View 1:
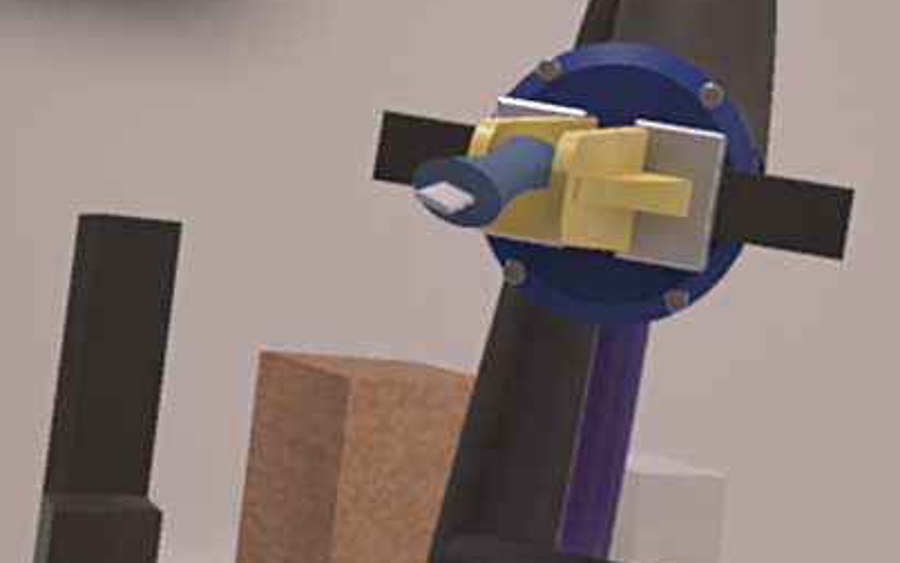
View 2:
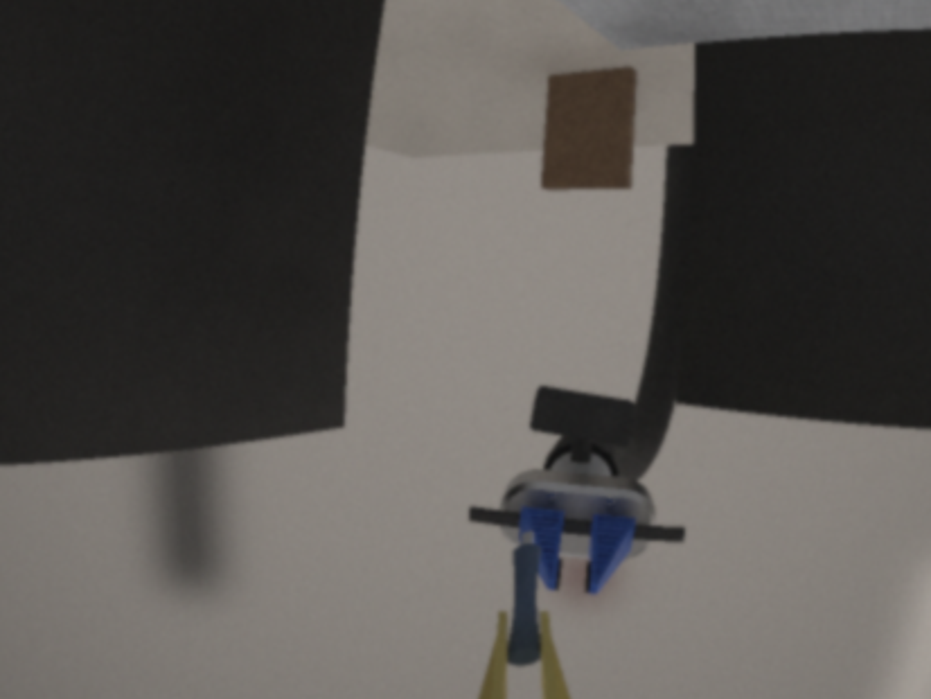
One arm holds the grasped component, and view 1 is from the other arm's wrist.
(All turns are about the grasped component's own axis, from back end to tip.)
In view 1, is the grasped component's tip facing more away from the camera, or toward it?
Toward
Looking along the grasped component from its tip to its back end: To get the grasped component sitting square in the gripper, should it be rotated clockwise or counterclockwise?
Counterclockwise
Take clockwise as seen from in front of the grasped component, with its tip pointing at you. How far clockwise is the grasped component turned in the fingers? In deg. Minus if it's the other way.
17.8
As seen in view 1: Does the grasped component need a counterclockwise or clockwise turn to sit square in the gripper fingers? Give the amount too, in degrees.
Counterclockwise, 17.8°
